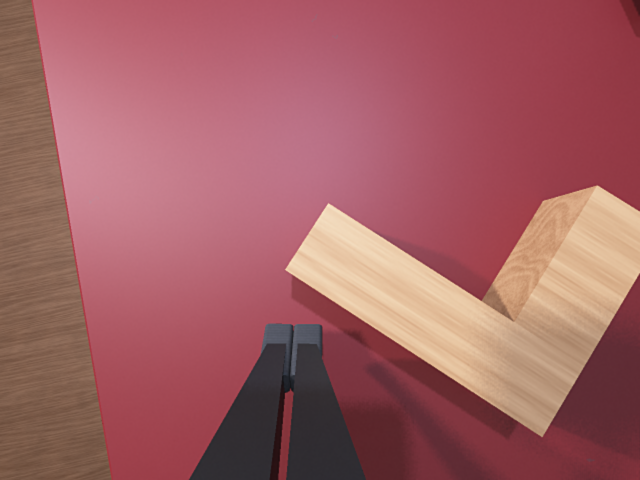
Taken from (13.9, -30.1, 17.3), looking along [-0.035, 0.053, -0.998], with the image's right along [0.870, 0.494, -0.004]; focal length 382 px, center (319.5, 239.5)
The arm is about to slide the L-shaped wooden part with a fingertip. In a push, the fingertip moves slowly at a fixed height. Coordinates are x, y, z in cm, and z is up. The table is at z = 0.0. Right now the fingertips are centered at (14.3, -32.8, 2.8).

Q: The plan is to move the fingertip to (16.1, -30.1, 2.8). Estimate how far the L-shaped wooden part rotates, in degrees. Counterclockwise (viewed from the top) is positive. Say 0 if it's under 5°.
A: -13

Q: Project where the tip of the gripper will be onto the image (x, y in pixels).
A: (372, 293)

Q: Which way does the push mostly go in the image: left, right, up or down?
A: right

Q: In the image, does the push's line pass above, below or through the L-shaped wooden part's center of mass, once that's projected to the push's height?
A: Above it
